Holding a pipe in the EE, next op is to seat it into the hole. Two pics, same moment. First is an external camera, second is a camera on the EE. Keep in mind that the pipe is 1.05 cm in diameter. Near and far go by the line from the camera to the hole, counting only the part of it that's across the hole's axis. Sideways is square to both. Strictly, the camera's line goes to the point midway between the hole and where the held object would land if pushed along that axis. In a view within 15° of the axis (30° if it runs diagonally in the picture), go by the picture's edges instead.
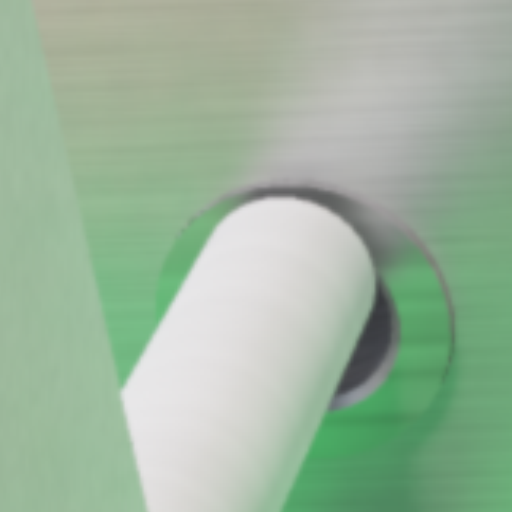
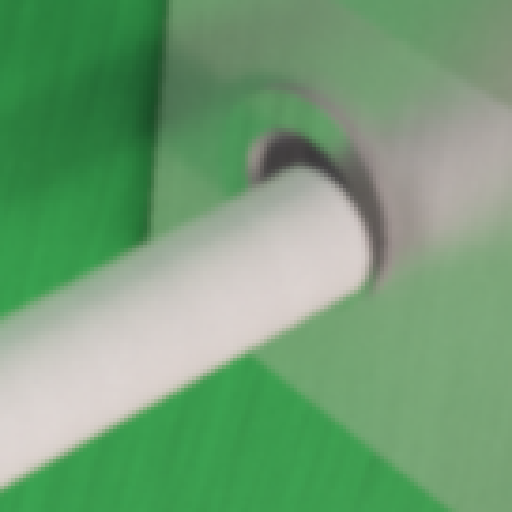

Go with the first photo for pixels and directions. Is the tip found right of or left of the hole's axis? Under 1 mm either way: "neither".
Left
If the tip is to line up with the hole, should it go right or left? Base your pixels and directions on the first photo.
Right
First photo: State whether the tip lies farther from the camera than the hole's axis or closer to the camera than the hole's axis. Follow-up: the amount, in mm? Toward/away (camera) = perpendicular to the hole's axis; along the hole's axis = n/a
Closer, 3 mm
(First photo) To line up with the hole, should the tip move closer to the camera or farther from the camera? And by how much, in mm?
Farther, 3 mm
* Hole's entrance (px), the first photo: (303, 324)
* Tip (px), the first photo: (289, 278)
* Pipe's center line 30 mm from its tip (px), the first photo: (185, 481)
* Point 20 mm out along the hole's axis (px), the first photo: (228, 453)
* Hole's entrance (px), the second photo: (300, 200)
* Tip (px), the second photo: (319, 231)
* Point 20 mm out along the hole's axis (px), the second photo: (103, 300)
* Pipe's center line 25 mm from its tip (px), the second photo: (64, 368)
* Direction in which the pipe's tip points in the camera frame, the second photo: [0.82, -0.42, 0.39]
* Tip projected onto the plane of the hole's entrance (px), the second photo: (333, 223)
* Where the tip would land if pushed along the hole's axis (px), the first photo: (294, 269)
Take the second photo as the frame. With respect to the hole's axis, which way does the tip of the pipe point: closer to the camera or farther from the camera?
Closer
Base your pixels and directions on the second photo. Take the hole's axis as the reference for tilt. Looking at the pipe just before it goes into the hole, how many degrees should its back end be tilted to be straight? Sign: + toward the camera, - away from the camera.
+2°
